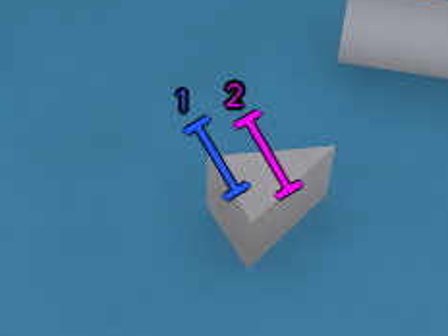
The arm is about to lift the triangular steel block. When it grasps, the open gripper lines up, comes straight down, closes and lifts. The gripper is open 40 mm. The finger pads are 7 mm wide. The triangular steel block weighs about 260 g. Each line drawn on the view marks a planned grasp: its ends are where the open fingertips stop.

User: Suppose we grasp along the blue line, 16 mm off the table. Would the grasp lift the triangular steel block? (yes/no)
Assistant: no
